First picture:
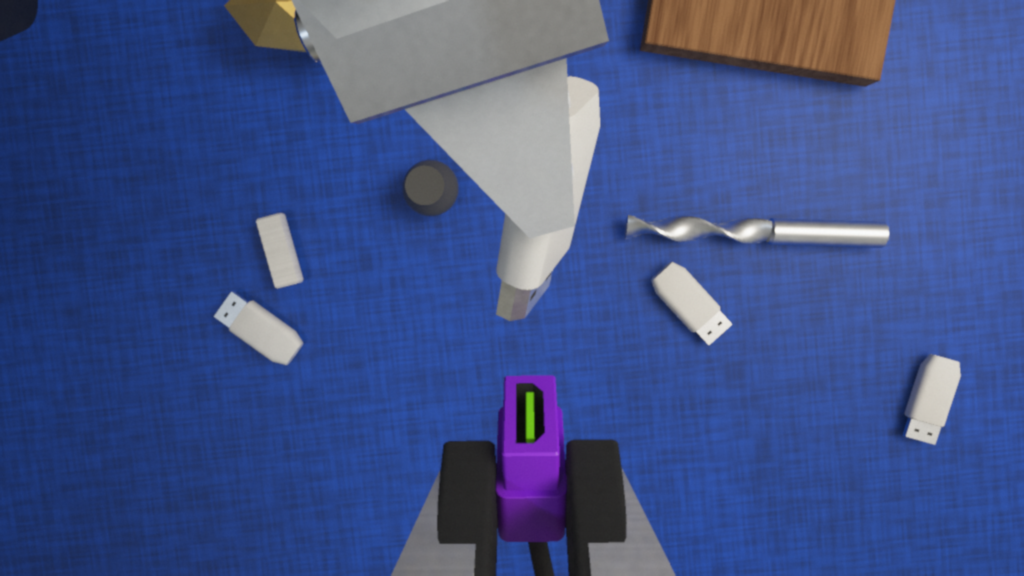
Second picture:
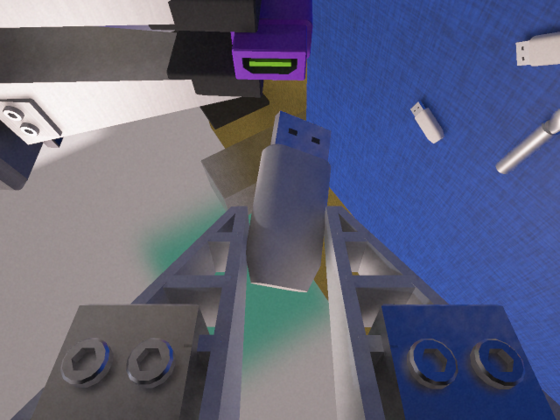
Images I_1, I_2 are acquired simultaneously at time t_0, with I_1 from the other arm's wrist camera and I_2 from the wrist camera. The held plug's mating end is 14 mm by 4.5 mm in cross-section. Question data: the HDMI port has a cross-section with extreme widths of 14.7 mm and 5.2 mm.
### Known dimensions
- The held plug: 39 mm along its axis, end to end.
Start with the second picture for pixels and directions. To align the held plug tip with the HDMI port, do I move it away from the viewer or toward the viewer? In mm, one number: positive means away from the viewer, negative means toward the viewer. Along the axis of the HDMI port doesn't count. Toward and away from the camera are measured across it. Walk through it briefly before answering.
The second picture: leading end at [302, 124], HDMI port at [269, 66]
The first picture: leading end at [525, 297], HDMI port at [530, 411]
Let g be the gap along the axis, d the offset away from the second picture's camera, and s the offset to the right in the second picture
s ≈ 8.7 mm
In the second picture it looks 12.3 mm out along the axis: 0.66 g + 0.75 d - 0.05 s = 12.3
In the first picture it looks -0.5 mm across the axis (right is positive): 1.0 d + 0.01 s = -0.5
Solving: g = 20.0 mm, d = -0.6 mm
Answer: 0.6
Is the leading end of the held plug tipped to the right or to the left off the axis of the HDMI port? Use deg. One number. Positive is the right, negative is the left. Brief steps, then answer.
Leading end at [302, 124]
30 mm back along its center line: [285, 244]
If it were straight, that would be at [301, 239]
The difference has a component of 15.2 px to the left
At about 4.71 px/mm, that's 15.2 / 4.71 = 3.2 mm
Its back end leans asin(3.2 / 30) = 6° that way, so its leading end points to the right
Answer: 6
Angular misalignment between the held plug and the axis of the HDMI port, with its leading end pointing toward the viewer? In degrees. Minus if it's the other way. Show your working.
If it were straight, the held plug would be seen about 50° from end-on
It's seen about 59° from end-on
Its back end leans 59 - 50 = 9° away from the viewer, so its leading end points toward the viewer
Answer: 9
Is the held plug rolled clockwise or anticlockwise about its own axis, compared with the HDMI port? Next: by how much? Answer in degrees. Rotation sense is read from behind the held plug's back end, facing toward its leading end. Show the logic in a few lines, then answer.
Across its leading end, its midline runs from [276, 114] to [326, 133]
Matched to the HDMI port, that would run from [273, 121] to [330, 127]
So it's rolled about 27° clockwise
Answer: clockwise, 27 degrees
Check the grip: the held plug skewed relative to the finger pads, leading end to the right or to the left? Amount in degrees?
right, 8 degrees
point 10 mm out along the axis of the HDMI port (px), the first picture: [529, 372]
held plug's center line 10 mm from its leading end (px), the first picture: [534, 254]
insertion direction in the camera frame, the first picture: [0.02, 0.80, 0.60]
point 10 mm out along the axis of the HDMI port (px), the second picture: [268, 94]
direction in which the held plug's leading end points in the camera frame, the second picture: [0.14, -0.95, 0.27]
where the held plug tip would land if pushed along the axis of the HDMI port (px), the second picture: [302, 65]
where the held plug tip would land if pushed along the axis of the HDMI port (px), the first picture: [527, 378]
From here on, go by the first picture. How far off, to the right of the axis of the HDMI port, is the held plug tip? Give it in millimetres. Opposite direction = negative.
-0.4
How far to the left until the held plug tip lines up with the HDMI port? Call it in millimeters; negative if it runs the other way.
-0.4
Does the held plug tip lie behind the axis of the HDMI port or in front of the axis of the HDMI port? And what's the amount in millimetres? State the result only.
behind, 8.7 mm
